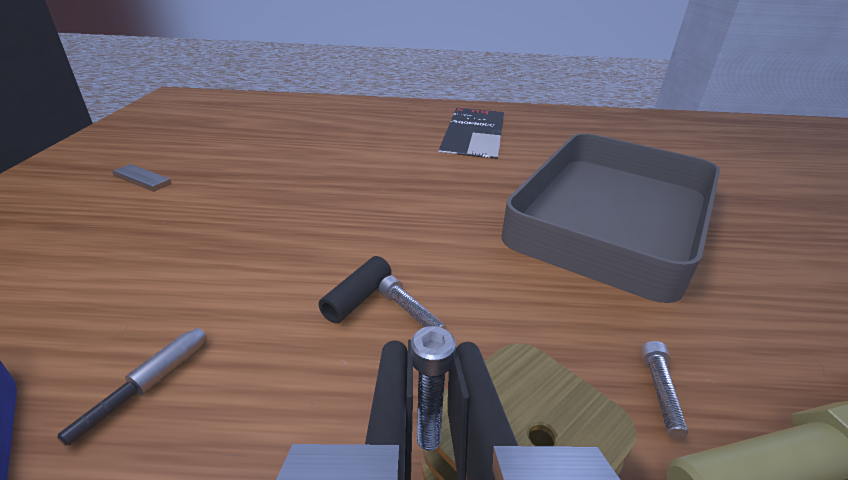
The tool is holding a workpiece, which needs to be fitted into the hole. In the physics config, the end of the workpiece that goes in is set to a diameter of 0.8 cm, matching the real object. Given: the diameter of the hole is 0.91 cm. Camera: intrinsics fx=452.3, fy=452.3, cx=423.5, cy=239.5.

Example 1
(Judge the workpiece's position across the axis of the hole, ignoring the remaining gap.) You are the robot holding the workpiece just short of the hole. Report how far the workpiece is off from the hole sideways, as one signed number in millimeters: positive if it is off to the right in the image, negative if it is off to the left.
-37 mm
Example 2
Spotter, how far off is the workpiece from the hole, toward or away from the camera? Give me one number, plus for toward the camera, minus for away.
+15 mm
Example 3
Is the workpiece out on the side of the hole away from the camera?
No
